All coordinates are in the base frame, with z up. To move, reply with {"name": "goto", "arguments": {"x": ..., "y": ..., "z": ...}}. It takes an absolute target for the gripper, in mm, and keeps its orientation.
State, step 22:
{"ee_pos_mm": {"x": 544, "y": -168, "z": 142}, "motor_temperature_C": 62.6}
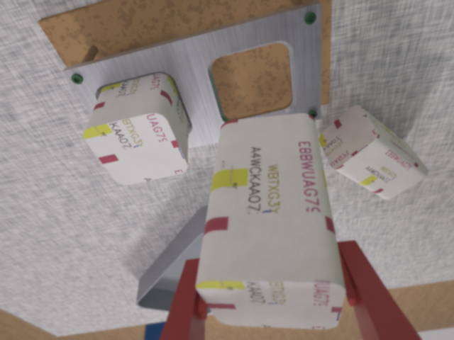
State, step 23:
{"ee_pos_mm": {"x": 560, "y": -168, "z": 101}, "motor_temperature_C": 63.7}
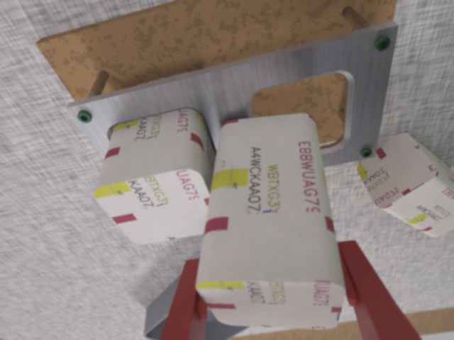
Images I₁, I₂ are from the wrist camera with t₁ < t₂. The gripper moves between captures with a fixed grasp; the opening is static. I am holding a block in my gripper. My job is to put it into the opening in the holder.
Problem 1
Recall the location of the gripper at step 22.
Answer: {"x": 544, "y": -168, "z": 142}
